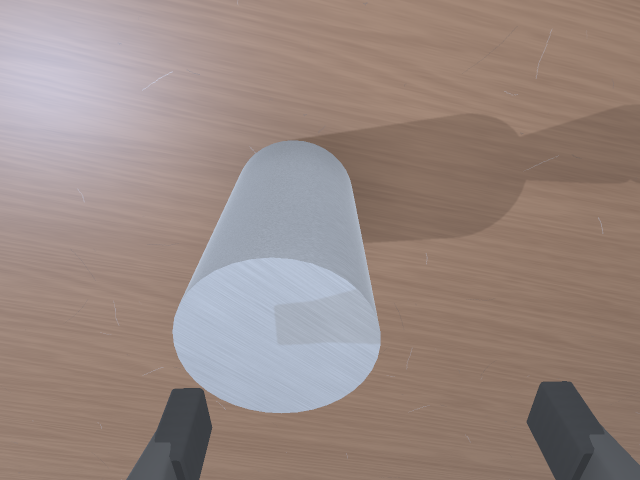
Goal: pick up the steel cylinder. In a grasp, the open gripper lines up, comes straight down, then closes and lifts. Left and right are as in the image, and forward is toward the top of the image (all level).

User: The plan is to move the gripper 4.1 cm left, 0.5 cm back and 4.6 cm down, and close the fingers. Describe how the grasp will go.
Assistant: A finger hits the steel cylinder on the way in.

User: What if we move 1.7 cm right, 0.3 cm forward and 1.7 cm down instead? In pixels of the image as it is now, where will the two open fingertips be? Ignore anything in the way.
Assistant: (288, 344) and (569, 338)

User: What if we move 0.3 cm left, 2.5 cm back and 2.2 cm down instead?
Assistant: (225, 401) and (465, 396)

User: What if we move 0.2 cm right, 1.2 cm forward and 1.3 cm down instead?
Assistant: (220, 326) and (526, 321)
